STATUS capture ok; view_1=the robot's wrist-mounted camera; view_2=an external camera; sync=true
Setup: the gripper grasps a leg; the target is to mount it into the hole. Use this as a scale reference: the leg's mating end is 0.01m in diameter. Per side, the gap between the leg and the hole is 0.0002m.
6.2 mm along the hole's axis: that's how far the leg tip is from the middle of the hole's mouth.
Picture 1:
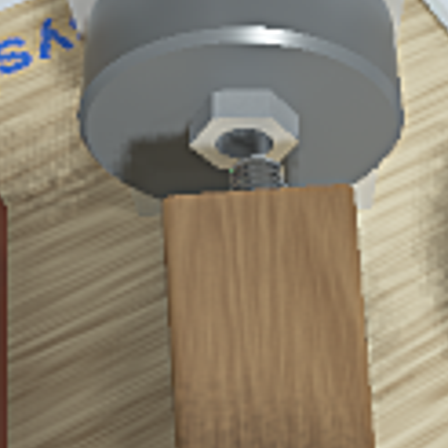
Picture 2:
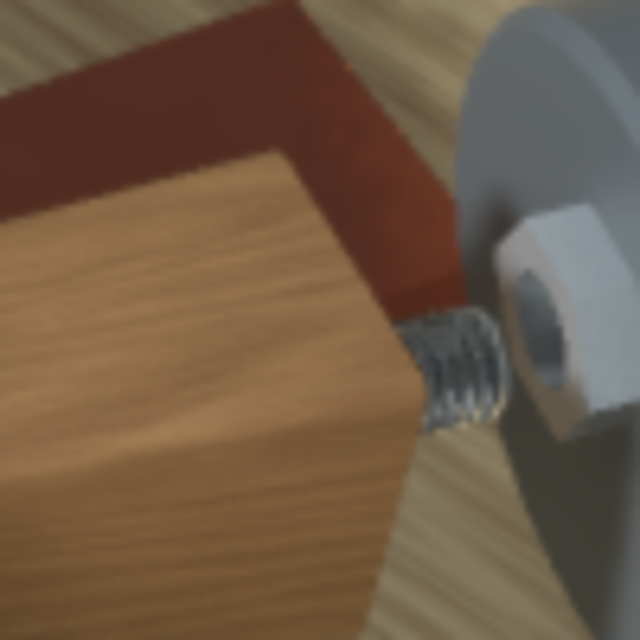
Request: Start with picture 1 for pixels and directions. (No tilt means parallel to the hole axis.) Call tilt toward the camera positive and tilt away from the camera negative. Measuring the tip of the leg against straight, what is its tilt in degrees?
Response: -9°
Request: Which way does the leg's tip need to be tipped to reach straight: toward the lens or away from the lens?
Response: Toward the lens, by 9°.
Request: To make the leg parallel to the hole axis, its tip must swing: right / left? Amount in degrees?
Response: 2° right
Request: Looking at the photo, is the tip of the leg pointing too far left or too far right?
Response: It's pointing too far left.
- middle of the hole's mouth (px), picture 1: (244, 144)
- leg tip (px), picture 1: (256, 172)
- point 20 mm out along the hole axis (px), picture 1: (245, 245)
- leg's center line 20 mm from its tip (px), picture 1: (263, 269)
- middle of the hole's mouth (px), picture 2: (541, 330)
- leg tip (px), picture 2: (482, 363)
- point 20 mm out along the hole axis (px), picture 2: (318, 389)
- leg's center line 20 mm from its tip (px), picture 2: (266, 404)
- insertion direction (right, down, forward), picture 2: [0.94, -0.24, 0.23]
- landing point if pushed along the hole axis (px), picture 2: (551, 345)
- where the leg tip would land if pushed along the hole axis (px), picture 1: (255, 142)
